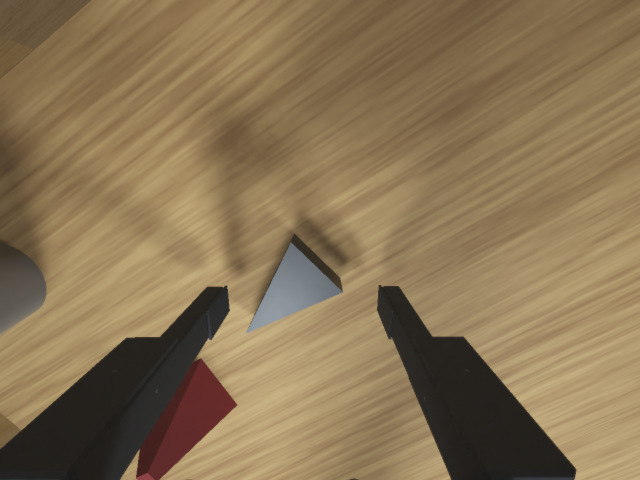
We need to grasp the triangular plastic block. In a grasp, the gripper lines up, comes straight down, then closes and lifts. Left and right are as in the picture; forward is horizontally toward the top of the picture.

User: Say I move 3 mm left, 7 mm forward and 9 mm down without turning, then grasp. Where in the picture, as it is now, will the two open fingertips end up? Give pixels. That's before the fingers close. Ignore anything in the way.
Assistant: (227, 281) and (370, 280)

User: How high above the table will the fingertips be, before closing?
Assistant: 15 mm

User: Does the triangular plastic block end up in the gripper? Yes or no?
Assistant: Yes

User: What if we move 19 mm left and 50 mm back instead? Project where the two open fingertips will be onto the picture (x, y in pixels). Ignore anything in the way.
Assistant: (207, 366) and (344, 366)

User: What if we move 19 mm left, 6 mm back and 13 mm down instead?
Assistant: (207, 296) and (344, 296)

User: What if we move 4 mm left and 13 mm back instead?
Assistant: (224, 316) and (370, 316)

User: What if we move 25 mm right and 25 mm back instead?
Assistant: (270, 332) and (413, 332)

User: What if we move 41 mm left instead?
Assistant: (161, 298) and (310, 297)
